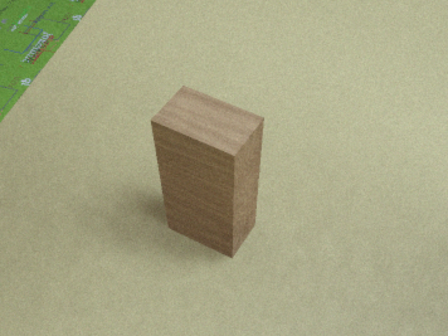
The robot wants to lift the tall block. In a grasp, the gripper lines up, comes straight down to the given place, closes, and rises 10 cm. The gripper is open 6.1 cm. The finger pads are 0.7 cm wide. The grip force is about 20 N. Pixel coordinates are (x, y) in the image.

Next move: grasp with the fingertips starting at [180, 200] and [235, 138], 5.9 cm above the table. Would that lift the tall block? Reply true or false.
true
